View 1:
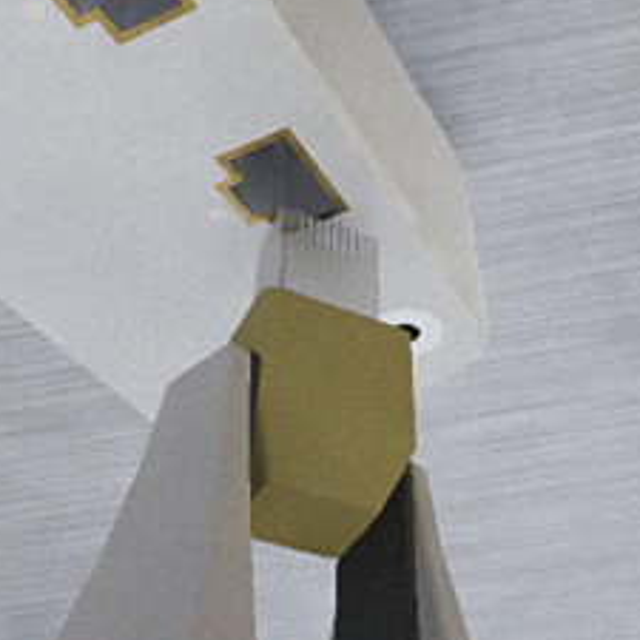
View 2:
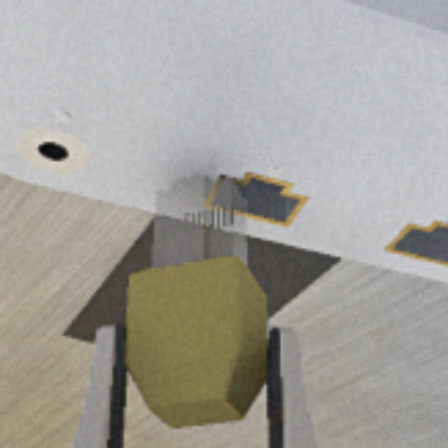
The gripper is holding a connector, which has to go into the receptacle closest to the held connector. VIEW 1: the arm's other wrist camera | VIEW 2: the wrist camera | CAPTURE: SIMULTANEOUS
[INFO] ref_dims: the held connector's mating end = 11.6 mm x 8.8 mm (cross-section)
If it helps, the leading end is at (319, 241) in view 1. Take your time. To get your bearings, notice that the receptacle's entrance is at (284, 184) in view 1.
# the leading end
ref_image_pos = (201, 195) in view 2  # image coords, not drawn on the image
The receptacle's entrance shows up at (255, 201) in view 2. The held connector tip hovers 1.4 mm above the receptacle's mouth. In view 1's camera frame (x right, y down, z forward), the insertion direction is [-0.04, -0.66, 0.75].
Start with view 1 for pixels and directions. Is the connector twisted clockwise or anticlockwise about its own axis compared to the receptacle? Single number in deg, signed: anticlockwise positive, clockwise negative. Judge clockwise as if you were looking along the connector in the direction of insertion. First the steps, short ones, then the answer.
Across its leading end, its midline runs from (271, 224) to (365, 258)
Matched to the receptacle, that would run from (293, 207) to (343, 274)
So it's rolled about 36° anticlockwise
Answer: 36

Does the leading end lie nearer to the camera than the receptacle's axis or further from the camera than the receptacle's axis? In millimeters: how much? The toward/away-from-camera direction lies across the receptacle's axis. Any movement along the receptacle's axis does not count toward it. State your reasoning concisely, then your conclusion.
View 1: leading end at (319, 241), receptacle at (284, 184)
View 2: leading end at (201, 195), receptacle at (255, 201)
Let g be the gap along the axis, d the offset away from view 1's camera, and s the offset to the right in view 1
s ≈ 4.0 mm
In view 1 it looks 6.3 mm out along the axis: 0.7 g + 0.72 d - 0.02 s = 6.3
In view 2 it looks -0.4 mm out along the axis: 0.82 g - 0.42 d + 0.39 s = -0.4
Solving: g = 1.4 mm, d = 7.5 mm
Answer: 7.5 mm further

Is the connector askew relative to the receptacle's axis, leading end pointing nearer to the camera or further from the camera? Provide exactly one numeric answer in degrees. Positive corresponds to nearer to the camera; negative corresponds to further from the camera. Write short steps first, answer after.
If it were straight, the connector would be seen about 48° from end-on
It's seen about 44° from end-on
Its tail end leans 48 - 44 = 4° nearer to the camera, so its leading end points further from the camera
Answer: -4
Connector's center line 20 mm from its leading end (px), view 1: (311, 387)
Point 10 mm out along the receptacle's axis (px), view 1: (281, 254)
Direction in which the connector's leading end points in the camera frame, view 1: [0.00, -0.60, 0.80]
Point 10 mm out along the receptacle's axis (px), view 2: (251, 258)
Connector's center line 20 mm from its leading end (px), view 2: (199, 317)
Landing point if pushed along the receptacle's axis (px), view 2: (202, 187)
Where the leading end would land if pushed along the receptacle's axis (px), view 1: (319, 232)
